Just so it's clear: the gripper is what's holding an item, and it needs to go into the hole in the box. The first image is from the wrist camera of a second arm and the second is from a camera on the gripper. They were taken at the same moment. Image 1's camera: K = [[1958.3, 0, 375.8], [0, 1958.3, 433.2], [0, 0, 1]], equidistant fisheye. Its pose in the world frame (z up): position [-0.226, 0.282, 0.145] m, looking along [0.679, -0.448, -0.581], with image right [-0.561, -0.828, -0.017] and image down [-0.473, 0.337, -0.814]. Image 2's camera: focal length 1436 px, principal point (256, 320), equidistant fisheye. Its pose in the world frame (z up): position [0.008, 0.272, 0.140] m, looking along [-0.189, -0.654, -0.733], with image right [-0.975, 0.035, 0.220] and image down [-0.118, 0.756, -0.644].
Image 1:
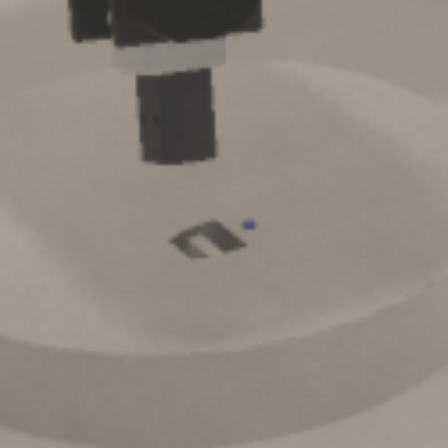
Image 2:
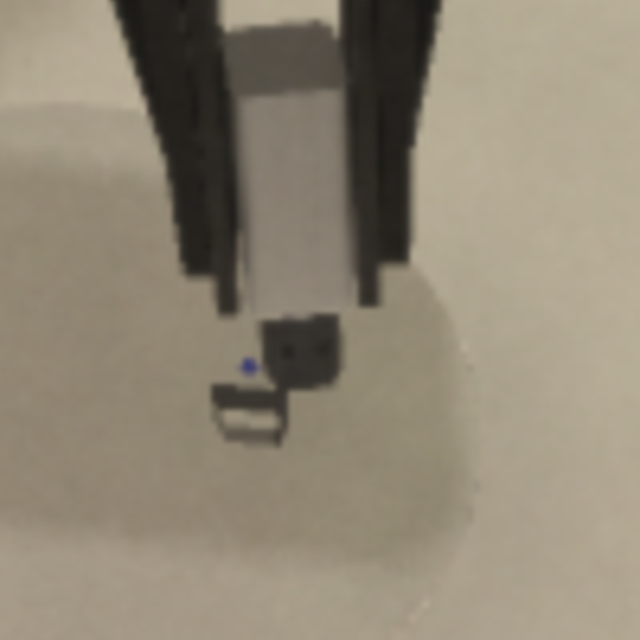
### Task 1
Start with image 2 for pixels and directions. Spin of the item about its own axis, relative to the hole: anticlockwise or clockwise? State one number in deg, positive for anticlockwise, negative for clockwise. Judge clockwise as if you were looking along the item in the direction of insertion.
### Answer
3
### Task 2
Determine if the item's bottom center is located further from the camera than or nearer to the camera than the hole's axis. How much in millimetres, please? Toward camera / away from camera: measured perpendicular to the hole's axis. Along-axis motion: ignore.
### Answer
nearer, 3.5 mm
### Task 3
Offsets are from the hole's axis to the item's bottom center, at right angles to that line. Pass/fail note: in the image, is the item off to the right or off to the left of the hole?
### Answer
Off to the right
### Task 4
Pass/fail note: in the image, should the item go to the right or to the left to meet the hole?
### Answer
To the left
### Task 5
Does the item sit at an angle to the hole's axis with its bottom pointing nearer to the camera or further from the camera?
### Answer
nearer
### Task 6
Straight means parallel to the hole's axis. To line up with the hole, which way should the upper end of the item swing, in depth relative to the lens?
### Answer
Toward the lens
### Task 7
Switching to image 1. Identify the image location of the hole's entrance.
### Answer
(205, 241)
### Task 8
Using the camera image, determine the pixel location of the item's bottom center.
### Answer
(177, 159)
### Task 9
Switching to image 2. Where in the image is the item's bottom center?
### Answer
(302, 367)
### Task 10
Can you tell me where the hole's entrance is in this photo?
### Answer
(251, 415)
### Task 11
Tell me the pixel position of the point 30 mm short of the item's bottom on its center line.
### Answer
(287, 124)
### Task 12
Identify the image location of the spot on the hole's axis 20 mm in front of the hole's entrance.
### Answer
(293, 298)
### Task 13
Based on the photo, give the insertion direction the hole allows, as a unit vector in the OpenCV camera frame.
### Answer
[-0.22, 0.64, 0.73]
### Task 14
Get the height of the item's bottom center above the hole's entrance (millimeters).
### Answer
14.6 mm
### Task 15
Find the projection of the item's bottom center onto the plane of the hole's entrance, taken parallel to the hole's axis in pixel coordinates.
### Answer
(270, 448)
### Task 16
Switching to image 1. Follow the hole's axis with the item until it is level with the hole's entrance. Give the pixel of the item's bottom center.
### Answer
(184, 257)
